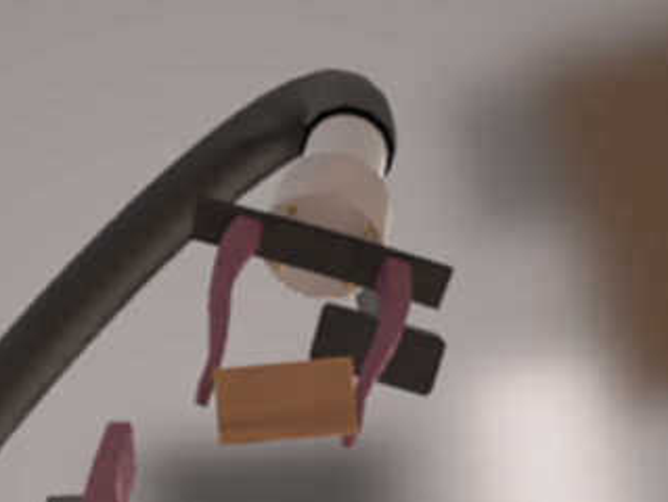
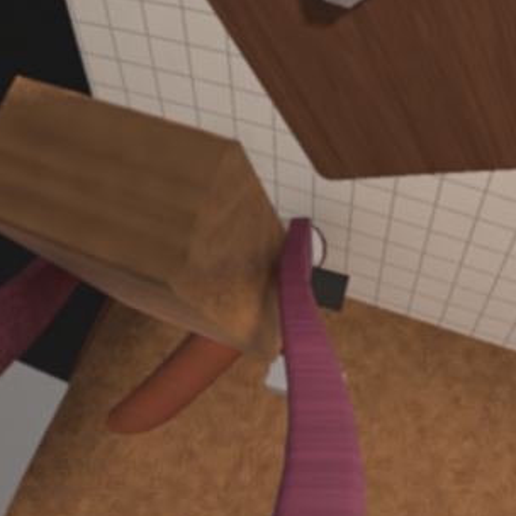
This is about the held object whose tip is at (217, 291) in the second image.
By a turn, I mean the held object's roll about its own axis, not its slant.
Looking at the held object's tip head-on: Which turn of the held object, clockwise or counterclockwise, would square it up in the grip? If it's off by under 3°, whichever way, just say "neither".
Clockwise
